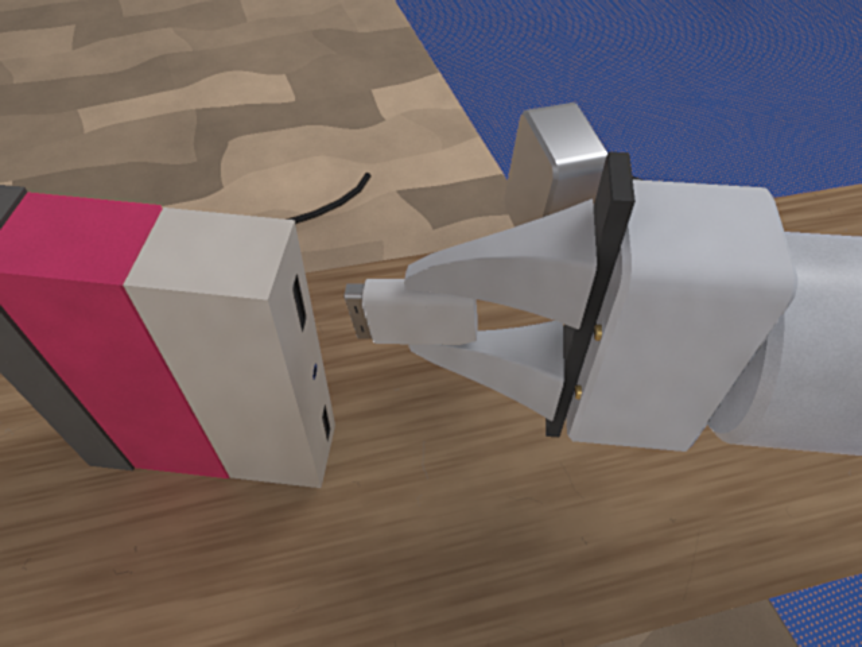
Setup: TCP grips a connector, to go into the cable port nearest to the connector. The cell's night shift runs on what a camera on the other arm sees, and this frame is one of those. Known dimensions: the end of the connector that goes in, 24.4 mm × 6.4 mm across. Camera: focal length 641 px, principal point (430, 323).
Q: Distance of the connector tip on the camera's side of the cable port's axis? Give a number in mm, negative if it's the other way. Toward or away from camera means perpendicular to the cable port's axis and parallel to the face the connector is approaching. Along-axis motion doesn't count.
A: -1
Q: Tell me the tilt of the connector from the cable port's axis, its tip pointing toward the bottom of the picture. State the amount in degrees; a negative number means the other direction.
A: 5
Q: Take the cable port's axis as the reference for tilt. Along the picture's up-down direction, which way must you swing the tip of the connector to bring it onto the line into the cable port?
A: Upward
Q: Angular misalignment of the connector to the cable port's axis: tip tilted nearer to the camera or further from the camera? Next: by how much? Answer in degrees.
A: 5° further
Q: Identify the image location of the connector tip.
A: (352, 312)
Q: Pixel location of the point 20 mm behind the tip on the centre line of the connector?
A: (409, 312)
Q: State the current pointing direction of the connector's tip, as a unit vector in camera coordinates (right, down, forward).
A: [-0.99, -0.01, 0.14]
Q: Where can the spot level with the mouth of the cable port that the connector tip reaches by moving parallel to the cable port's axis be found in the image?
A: (299, 306)
